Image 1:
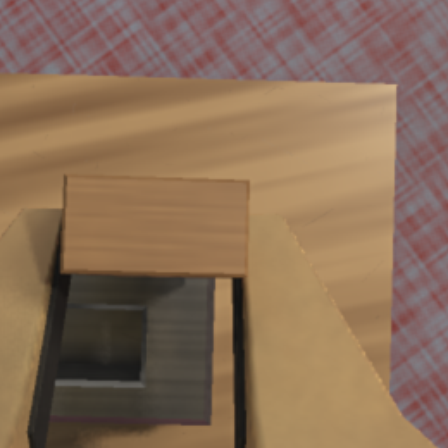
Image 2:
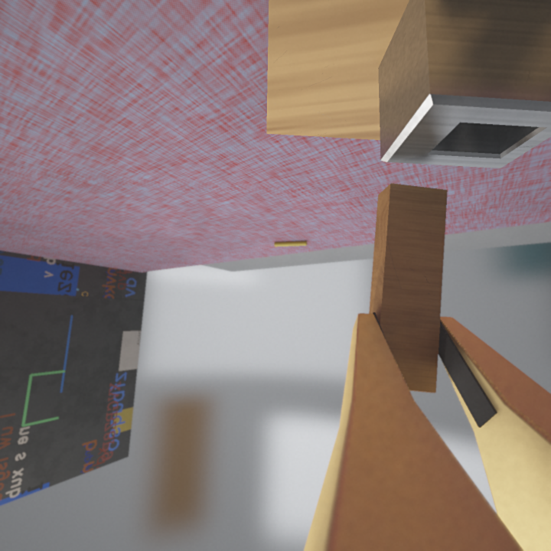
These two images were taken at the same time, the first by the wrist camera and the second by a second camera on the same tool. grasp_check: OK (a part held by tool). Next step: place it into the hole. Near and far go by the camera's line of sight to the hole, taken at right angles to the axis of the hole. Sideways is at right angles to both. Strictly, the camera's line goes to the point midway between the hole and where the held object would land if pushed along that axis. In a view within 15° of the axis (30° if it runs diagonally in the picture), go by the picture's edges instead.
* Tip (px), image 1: (145, 247)
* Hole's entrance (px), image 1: (79, 345)
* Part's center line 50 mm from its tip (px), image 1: (154, 230)
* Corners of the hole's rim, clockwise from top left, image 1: (19, 307), (142, 310), (140, 382), (17, 379)
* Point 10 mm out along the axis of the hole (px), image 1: (71, 354)
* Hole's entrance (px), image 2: (482, 142)
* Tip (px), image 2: (411, 191)
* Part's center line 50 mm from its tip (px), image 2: (399, 359)
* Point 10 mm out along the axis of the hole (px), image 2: (485, 179)
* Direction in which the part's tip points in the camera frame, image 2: [0.10, -0.99, 0.08]
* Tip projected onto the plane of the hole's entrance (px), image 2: (410, 172)
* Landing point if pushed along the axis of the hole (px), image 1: (148, 245)
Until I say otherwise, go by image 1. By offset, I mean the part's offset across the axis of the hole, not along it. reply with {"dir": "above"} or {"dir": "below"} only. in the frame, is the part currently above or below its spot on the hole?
{"dir": "above"}
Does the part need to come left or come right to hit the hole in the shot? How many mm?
Left, 10.5 mm
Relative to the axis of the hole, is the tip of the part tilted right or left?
Left
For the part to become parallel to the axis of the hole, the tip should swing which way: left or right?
Right
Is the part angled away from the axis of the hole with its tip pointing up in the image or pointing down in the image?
Down
